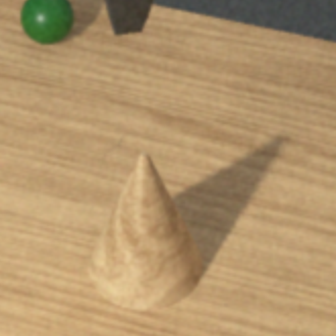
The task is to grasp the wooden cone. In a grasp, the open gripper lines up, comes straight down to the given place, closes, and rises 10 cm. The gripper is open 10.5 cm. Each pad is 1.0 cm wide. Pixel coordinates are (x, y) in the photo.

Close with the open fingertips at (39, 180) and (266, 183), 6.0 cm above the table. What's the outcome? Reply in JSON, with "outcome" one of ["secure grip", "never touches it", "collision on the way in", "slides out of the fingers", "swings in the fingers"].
{"outcome": "secure grip"}
